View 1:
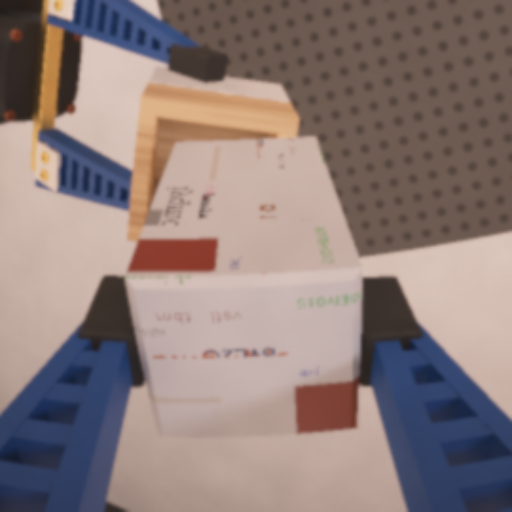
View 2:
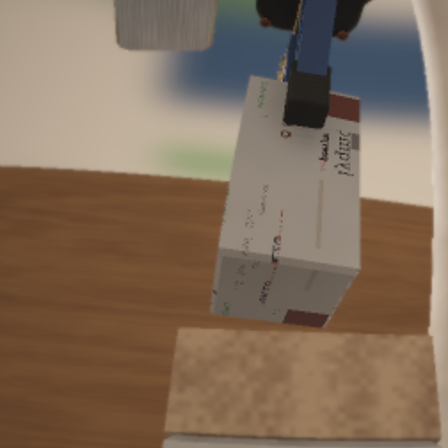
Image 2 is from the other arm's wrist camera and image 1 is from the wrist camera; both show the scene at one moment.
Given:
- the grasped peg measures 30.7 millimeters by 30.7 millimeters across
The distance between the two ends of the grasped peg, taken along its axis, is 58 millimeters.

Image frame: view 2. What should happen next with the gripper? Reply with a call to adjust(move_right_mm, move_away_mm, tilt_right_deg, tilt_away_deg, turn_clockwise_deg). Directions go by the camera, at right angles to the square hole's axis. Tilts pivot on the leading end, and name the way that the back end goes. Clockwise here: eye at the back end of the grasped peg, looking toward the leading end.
adjust(6.5, -8.3, -1, 4, 12)
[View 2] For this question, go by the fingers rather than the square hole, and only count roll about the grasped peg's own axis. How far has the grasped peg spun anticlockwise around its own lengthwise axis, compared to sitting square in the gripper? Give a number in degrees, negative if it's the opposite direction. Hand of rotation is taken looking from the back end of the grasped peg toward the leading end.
+3
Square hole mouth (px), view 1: [209, 182]
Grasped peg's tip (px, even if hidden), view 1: [249, 201]
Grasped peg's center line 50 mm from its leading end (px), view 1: [250, 334]
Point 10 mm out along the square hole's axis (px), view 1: [210, 197]
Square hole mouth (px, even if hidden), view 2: [304, 382]
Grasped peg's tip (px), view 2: [277, 296]
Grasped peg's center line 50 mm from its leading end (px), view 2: [291, 141]
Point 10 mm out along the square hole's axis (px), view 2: [305, 337]
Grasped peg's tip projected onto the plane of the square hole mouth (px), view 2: [272, 396]
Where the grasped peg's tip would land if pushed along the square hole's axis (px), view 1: [242, 163]
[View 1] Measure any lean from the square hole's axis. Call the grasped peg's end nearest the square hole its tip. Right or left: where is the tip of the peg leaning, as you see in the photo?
right
